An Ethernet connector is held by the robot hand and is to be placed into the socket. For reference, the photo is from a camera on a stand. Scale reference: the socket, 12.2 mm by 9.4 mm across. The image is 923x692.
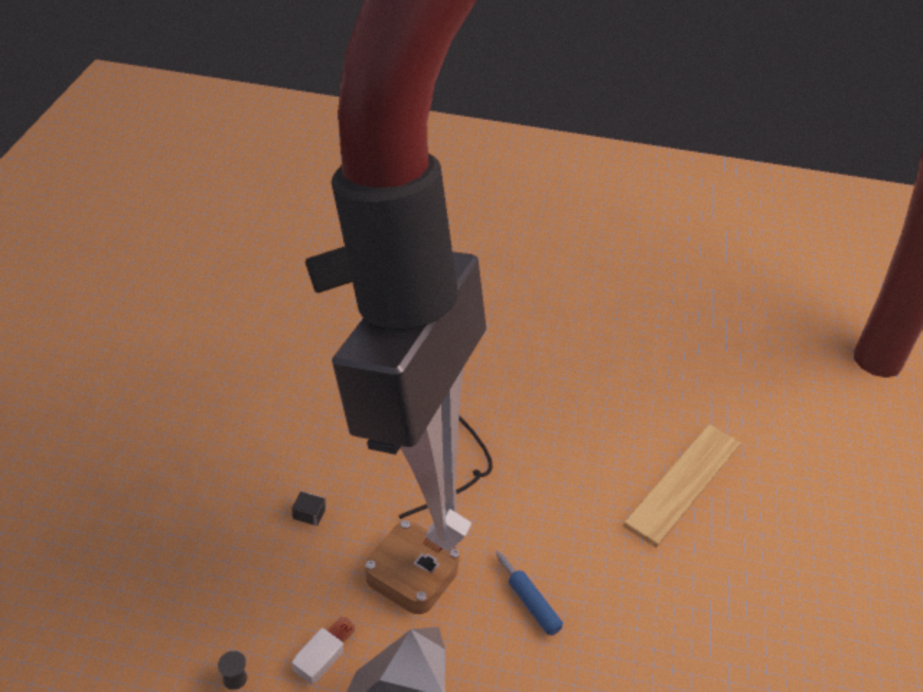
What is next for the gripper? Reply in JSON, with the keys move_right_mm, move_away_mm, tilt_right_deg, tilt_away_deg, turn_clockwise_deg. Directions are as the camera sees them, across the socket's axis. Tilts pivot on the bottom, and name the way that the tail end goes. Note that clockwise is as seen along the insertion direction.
{"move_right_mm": -2.6, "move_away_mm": -4.0, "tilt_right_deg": -20, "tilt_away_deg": 13, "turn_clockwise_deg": 11}
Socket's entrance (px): (426, 563)
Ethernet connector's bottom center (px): (431, 545)
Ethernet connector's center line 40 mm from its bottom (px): (454, 524)
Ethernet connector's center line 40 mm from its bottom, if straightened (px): (434, 509)
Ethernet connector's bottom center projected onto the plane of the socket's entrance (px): (430, 559)
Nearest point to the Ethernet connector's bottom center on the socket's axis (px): (427, 549)
